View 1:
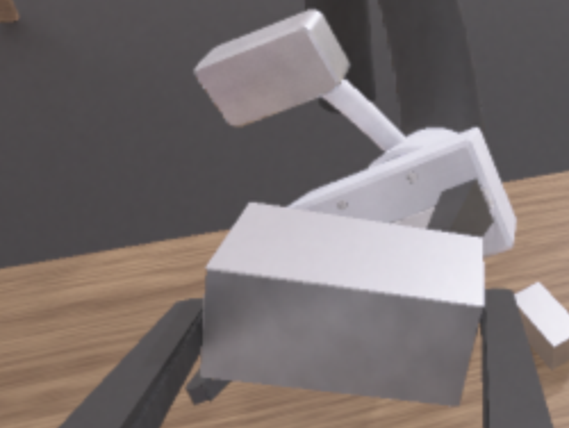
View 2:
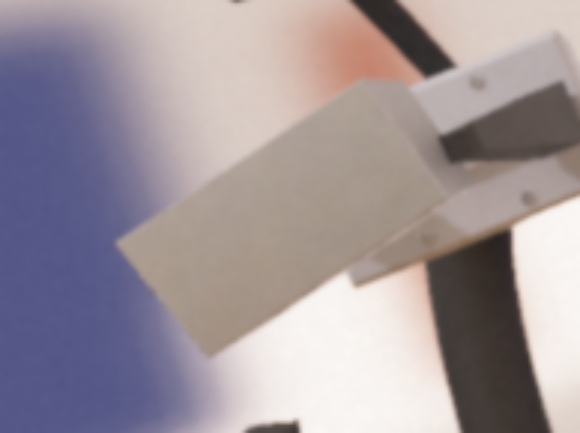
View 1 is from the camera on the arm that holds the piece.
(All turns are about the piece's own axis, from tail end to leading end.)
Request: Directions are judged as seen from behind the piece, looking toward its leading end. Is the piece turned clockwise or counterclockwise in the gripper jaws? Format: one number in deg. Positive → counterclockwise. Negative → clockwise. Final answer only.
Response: -11.5
